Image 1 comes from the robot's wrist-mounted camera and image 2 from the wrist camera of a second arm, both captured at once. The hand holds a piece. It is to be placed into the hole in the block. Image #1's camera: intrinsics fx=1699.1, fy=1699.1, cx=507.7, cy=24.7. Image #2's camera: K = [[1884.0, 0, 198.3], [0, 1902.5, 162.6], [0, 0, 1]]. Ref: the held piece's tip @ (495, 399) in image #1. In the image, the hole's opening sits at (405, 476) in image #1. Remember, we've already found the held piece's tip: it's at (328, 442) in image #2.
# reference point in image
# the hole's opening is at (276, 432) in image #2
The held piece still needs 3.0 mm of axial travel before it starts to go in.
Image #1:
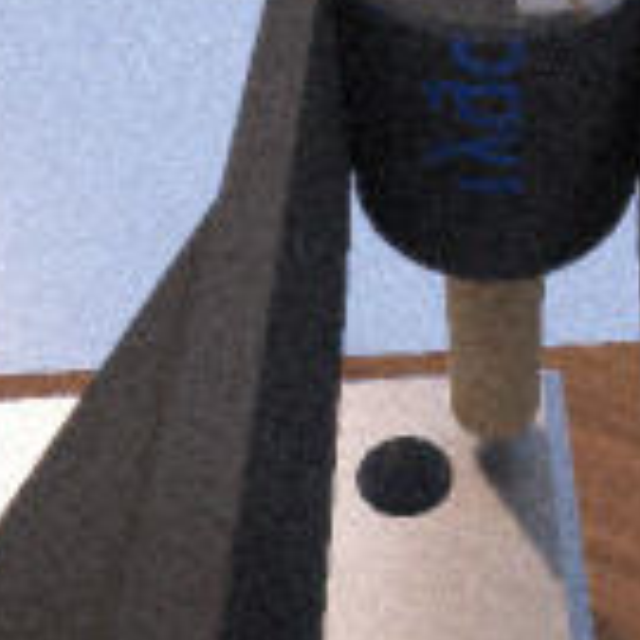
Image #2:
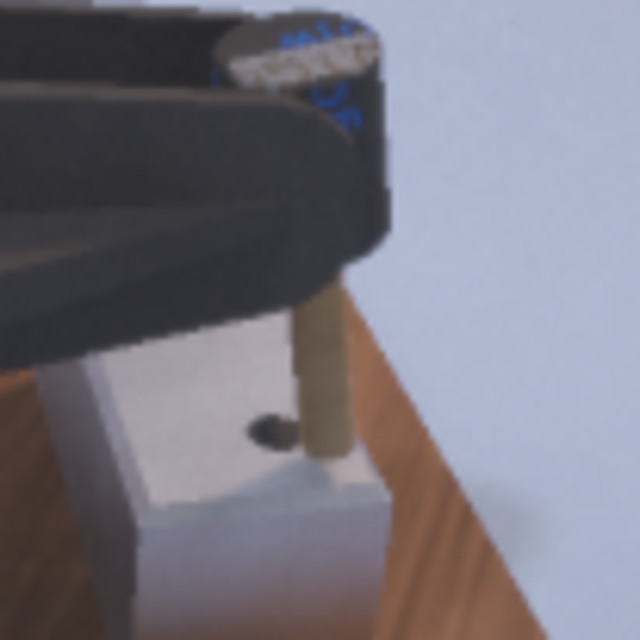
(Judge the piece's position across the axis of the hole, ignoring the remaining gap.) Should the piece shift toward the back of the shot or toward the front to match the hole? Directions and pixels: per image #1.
Toward the front
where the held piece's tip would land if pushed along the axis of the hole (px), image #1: (495, 426)
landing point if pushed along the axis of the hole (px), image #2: (326, 464)
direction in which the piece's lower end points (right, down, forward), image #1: [-0.01, 0.66, 0.75]
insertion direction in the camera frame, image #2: [-0.06, 0.88, 0.47]
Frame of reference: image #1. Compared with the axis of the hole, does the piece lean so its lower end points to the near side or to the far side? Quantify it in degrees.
far side, 10°
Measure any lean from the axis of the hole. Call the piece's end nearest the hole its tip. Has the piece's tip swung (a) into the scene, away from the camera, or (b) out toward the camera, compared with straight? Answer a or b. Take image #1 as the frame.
a
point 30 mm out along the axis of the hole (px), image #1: (389, 161)
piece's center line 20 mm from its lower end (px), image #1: (494, 236)
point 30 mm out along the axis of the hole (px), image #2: (299, 199)
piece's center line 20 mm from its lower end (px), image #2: (315, 289)
